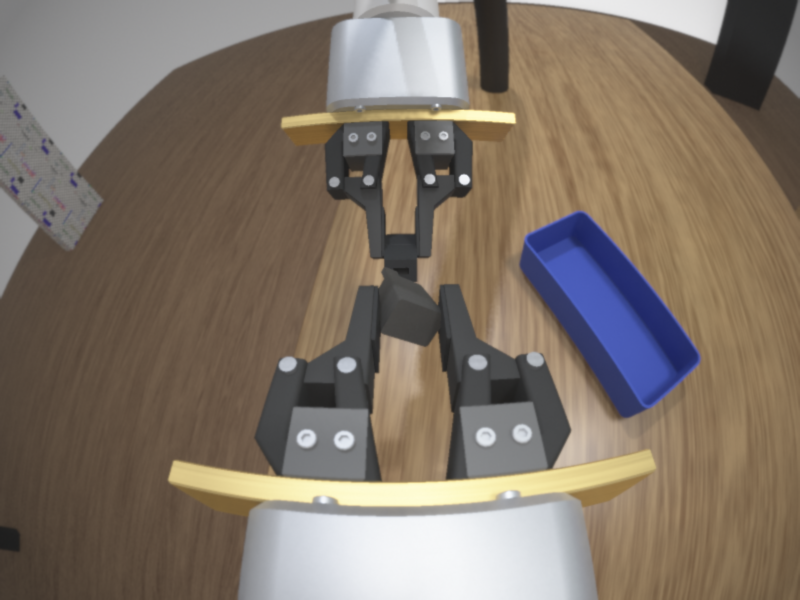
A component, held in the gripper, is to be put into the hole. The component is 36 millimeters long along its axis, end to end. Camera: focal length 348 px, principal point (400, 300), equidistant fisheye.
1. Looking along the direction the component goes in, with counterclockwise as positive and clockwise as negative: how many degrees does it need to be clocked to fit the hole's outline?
30°

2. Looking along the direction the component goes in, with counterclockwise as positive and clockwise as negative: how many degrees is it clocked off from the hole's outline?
-30°

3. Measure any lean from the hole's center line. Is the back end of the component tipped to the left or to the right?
right

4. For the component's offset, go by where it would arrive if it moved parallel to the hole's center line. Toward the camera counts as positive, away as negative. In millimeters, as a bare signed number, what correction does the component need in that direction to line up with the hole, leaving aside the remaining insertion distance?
-3.1

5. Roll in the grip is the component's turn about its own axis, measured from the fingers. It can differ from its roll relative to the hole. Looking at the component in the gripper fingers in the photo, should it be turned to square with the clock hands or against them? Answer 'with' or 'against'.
against

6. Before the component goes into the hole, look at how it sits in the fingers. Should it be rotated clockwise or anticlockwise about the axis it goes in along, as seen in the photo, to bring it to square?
It should be rotated anticlockwise.

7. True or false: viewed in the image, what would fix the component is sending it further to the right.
True
